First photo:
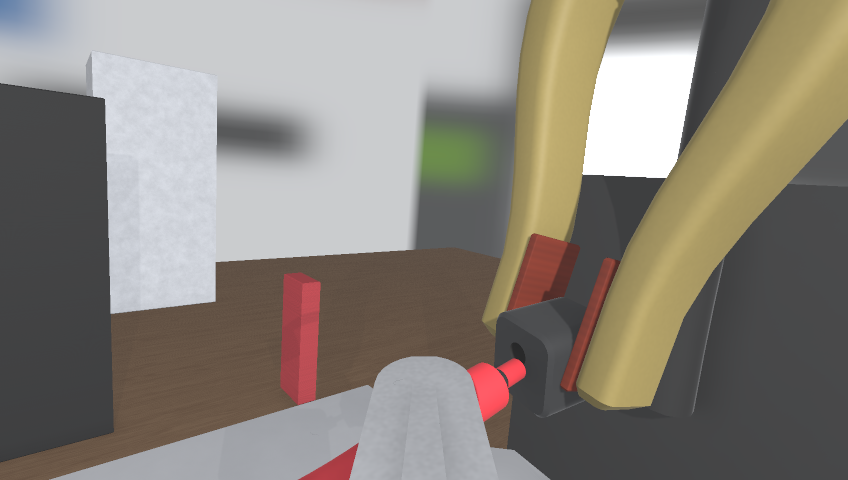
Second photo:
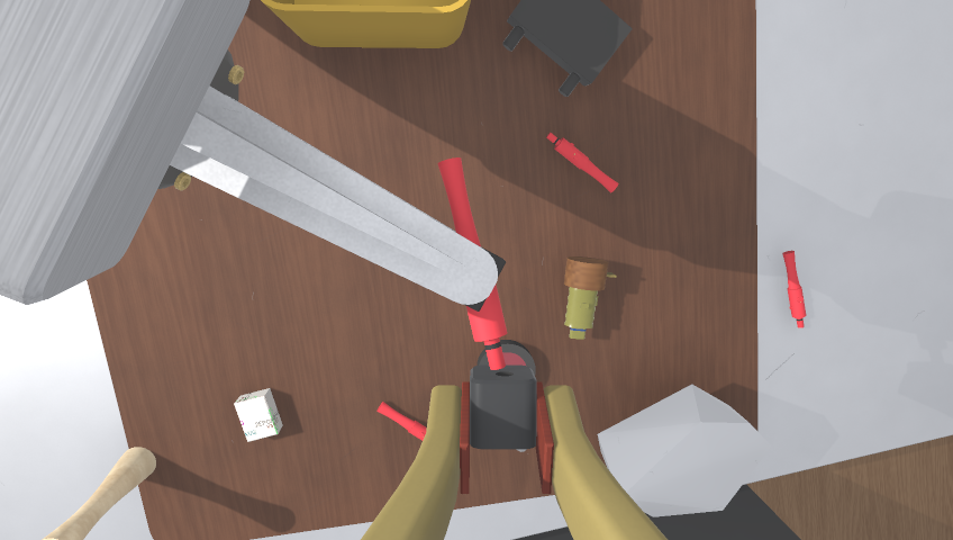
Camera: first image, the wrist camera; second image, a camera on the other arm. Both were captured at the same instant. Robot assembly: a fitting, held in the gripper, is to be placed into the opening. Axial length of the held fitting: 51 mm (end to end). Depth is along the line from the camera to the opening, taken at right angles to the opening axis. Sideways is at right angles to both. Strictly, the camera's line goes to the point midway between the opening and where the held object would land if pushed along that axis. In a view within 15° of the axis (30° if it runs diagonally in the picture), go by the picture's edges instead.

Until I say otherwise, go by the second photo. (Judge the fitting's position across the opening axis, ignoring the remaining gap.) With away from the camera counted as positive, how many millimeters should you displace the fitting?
-2 mm
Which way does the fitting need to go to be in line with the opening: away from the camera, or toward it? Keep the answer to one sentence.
It needs to go toward the camera.
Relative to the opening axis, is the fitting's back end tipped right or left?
left
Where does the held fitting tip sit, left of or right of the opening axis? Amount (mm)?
left, 2 mm
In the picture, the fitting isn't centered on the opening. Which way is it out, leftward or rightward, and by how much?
Leftward, 2 mm
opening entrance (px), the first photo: (517, 354)
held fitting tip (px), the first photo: (517, 368)
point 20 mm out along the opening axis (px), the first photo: (422, 384)
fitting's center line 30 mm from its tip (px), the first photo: (385, 451)
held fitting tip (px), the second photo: (498, 367)
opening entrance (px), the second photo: (504, 373)
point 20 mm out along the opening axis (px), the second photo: (504, 290)
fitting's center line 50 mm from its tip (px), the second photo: (450, 165)
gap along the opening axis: 1 mm
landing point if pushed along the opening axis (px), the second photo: (498, 372)
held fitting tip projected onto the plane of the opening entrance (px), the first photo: (522, 366)
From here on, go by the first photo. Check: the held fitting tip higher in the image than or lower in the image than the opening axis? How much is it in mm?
lower, 2 mm
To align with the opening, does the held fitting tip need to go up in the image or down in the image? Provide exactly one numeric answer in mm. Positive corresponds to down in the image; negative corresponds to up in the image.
-2
